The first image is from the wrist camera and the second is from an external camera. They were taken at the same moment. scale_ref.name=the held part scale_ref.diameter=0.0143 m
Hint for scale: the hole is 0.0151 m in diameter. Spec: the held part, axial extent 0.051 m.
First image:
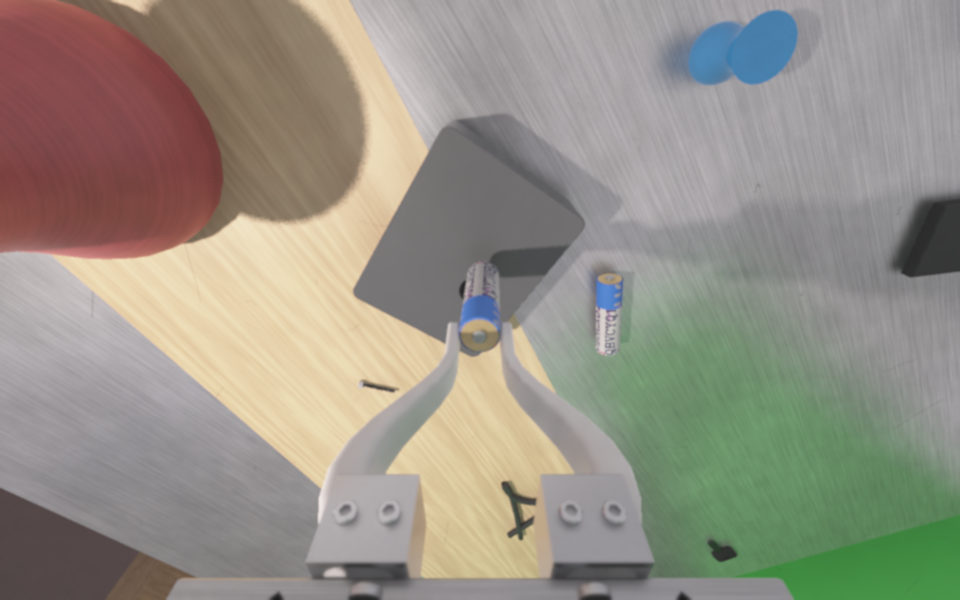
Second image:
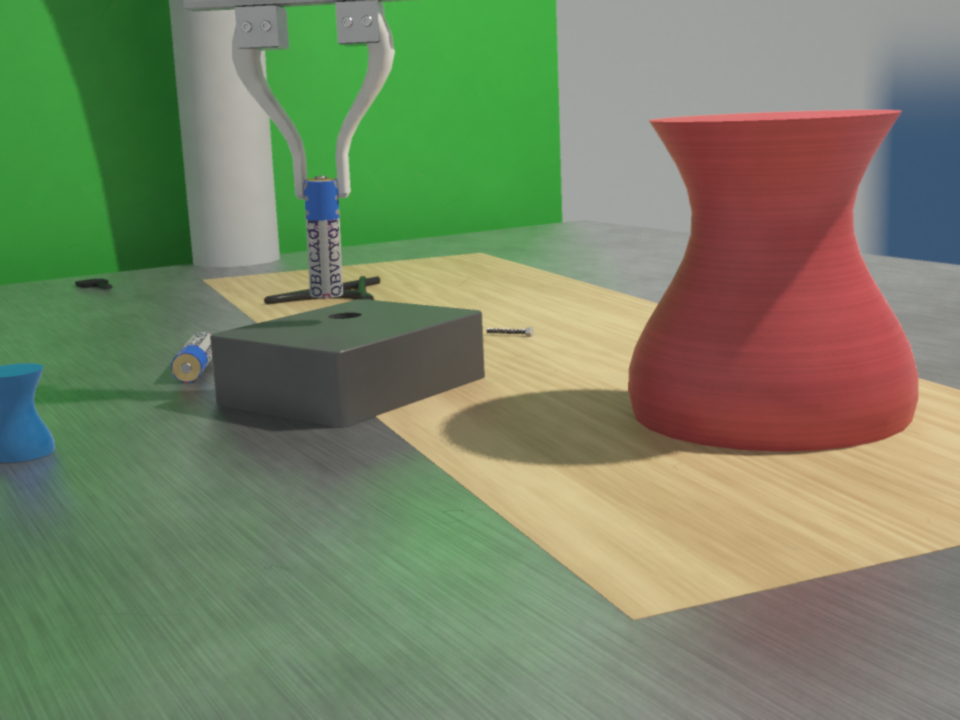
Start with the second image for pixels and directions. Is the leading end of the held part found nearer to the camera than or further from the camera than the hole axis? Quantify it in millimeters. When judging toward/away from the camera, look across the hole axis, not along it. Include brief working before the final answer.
The second image: tip at [326, 295], hole at [344, 315]
The first image: tip at [483, 275], hole at [473, 291]
Let g be the gap along the axis, d the offset away from the second image's camera, and s the offset to the right in the second image
s ≈ -7.3 mm
In the second image it looks 9.3 mm out along the axis: 0.98 g + 0.18 d = 9.3
In the first image it looks -7.2 mm out along the axis: 0.48 g + 0.85 d + 0.21 s = -7.2
Solving: g = 12.0 mm, d = -13.4 mm
So: Nearer, 13.4 mm
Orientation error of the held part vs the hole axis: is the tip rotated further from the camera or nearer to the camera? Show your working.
If it were straight, the held part would be seen about 81° from end-on
It's seen about 78° from end-on
Its back end leans 81 - 78 = 3° nearer to the camera, so its tip points further from the camera
So: Further
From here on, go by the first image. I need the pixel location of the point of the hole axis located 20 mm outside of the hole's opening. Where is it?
[473, 312]
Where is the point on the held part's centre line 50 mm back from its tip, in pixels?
[479, 335]
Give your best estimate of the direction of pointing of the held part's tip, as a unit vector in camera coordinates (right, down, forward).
[0.03, -0.46, 0.89]
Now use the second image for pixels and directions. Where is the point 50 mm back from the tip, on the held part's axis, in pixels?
[320, 179]
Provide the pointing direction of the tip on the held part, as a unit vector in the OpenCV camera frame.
[0.01, 0.96, 0.26]
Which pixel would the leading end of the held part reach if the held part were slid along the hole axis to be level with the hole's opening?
[328, 322]
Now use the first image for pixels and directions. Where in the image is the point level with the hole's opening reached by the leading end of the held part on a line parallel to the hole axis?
[482, 264]
